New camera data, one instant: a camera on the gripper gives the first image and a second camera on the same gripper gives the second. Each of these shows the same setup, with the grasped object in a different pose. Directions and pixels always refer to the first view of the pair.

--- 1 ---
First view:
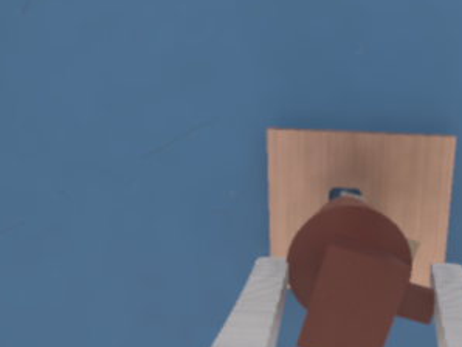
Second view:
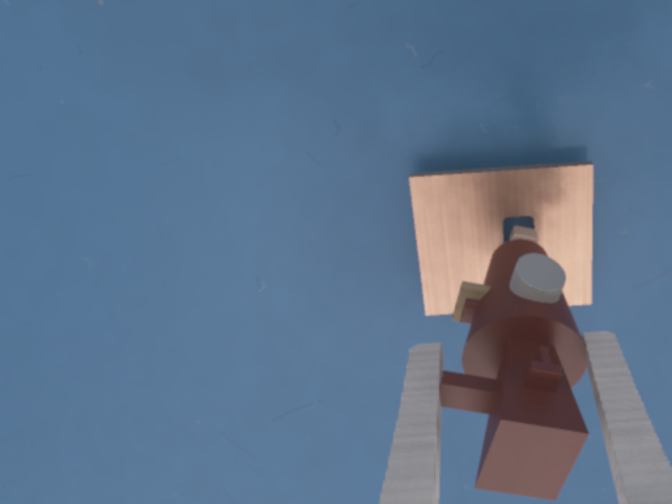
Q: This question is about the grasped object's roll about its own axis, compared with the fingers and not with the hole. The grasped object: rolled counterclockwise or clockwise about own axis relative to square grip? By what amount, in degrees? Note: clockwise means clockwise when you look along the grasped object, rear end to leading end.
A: 16° clockwise
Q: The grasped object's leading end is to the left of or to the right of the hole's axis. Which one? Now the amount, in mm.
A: 0.2 mm right
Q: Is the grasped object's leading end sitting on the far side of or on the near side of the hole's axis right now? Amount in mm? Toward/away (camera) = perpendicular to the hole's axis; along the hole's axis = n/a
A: 0.2 mm to the near side
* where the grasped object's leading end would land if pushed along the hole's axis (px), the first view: [345, 216]
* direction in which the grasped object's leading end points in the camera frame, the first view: [-0.07, -0.37, 0.93]
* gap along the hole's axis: 1.7 mm

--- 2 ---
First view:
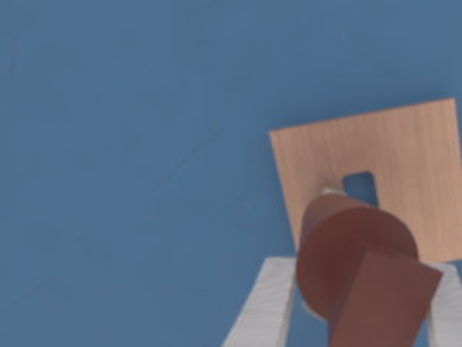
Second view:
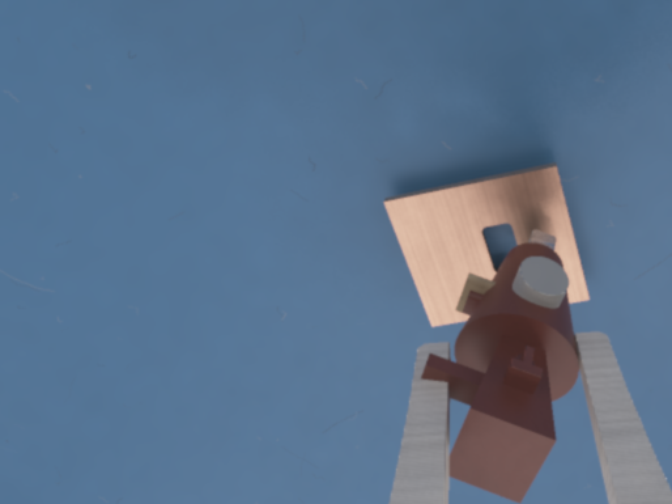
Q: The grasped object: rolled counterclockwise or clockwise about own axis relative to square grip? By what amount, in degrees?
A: 19° clockwise
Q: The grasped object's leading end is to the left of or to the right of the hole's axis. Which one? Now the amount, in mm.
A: 9.1 mm left
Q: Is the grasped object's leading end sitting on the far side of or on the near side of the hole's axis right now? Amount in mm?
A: 0.6 mm to the far side
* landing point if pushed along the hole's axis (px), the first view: [326, 209]
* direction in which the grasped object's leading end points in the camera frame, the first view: [-0.26, -0.40, 0.88]
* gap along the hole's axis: 3.9 mm

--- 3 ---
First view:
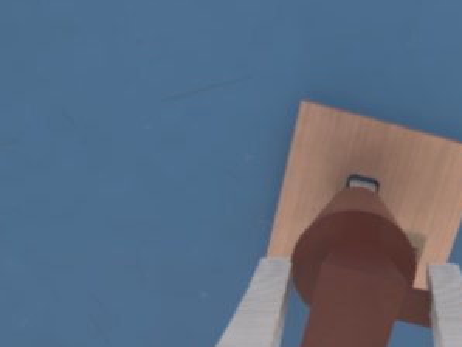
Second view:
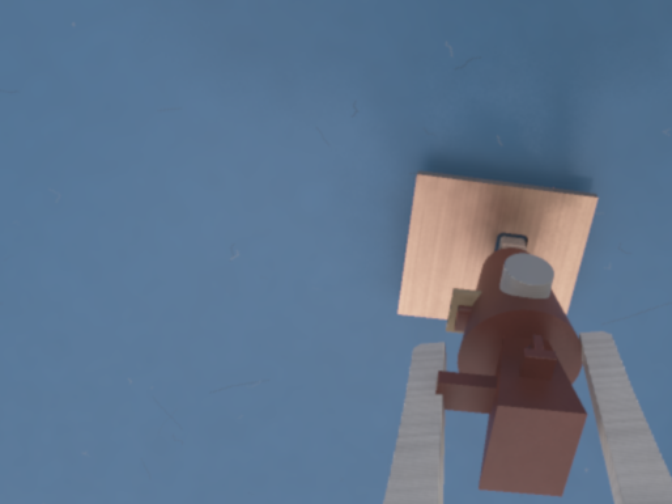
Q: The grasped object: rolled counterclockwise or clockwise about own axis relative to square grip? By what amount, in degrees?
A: 13° clockwise
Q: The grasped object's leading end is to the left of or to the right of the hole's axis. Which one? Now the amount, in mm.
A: 0.0 mm
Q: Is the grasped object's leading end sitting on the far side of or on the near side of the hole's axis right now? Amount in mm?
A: 0.2 mm to the far side
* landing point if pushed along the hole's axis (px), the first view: [357, 205]
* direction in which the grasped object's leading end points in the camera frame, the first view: [-0.01, -0.46, 0.89]
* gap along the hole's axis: 0.2 mm

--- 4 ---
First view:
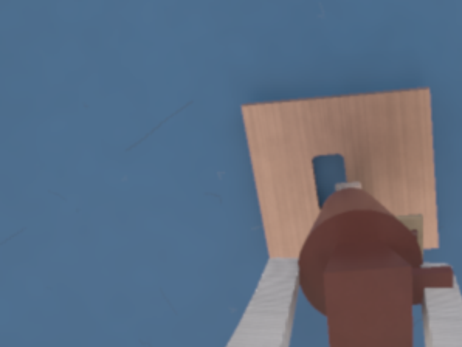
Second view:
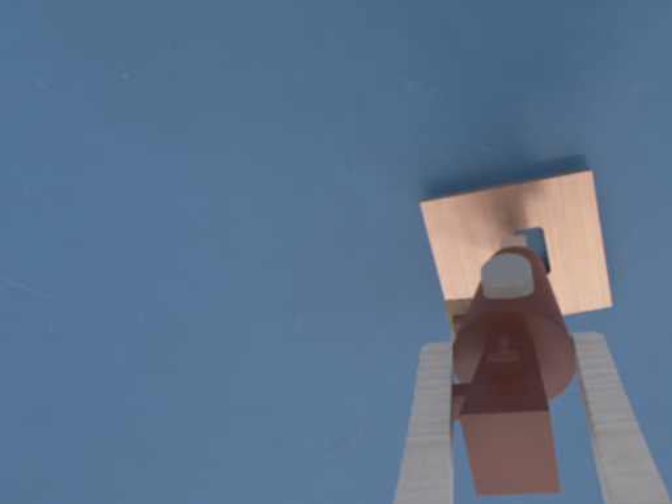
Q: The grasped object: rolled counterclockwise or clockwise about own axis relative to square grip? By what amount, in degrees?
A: 5° counterclockwise
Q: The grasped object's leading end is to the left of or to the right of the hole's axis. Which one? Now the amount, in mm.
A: 5.0 mm right
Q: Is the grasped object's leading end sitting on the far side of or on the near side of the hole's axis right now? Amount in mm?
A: 3.2 mm to the far side
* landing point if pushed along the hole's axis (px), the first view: [349, 196]
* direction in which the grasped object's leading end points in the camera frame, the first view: [-0.11, -0.45, 0.89]
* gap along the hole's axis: 6.5 mm

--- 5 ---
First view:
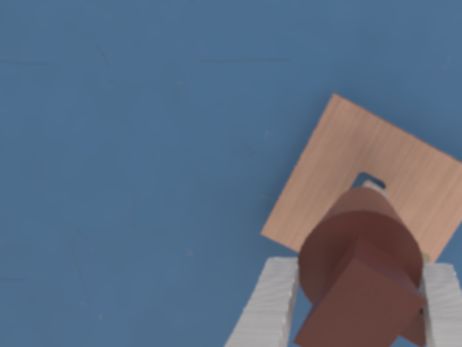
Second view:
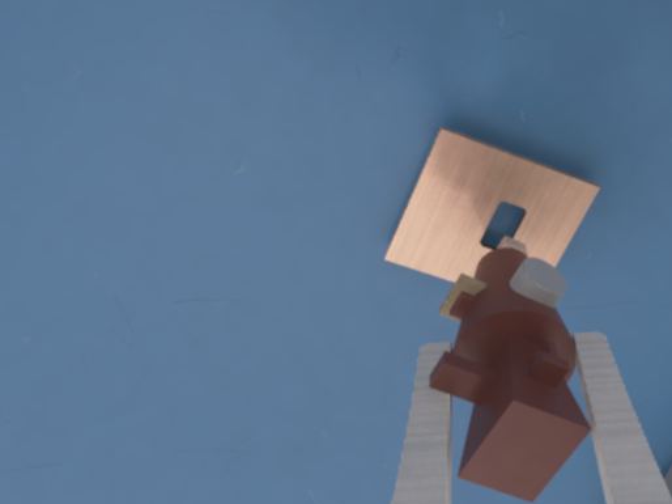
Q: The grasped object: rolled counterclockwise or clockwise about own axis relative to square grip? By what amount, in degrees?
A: 31° clockwise
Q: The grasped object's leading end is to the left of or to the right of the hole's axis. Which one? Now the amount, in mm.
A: 0.7 mm right
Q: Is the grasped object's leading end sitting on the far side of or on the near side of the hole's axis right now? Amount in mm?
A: 2.6 mm to the near side
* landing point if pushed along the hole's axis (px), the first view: [363, 192]
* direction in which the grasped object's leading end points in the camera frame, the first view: [-0.01, -0.46, 0.89]
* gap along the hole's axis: 10.1 mm
